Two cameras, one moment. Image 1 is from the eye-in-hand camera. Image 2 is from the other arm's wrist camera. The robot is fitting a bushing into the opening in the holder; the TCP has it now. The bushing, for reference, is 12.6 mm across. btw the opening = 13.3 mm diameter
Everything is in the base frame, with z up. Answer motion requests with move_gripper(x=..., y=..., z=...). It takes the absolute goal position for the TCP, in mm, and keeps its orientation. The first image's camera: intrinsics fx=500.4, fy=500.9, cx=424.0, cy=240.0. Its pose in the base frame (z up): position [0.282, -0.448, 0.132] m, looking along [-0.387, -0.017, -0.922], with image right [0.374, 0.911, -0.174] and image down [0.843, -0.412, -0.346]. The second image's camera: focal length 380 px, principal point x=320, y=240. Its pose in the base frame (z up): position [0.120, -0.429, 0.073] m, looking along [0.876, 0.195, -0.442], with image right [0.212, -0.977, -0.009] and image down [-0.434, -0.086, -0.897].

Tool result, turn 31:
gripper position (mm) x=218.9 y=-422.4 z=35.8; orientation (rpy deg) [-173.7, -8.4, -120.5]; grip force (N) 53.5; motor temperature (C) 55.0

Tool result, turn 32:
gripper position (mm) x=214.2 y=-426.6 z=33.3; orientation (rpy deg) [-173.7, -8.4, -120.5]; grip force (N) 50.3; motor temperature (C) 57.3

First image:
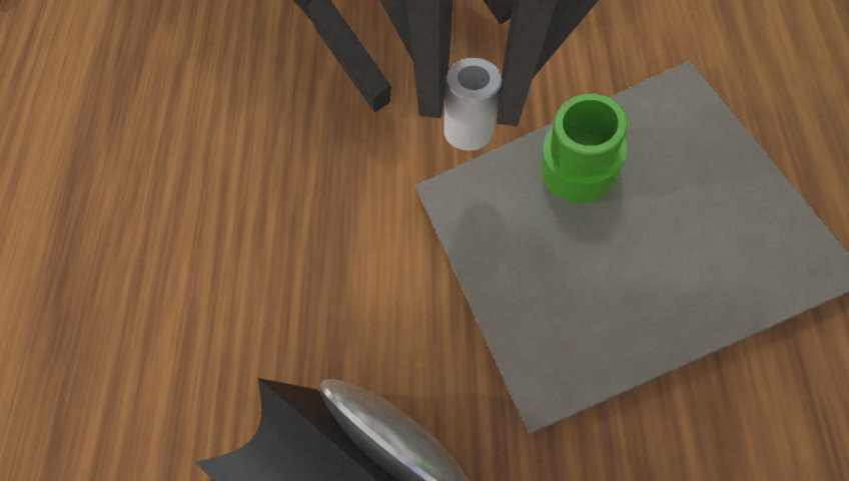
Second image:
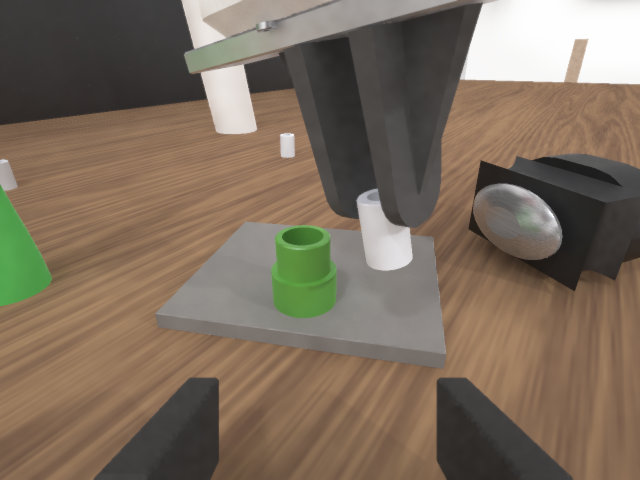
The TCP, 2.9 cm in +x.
move_gripper(x=243.2, y=-426.6, z=33.3)
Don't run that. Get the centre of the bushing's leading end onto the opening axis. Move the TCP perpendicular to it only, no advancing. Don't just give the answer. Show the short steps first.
Now at x=214.2 y=-426.6 z=33.3
Move by x=11.8 y=27.7 z=0.0
x: 214.2 + 11.8 = 226.0
y: -426.6 + 27.7 = -398.9
z: 33.3 + 0.0 = 33.3
Answer: move_gripper(x=226.0, y=-398.9, z=33.3)
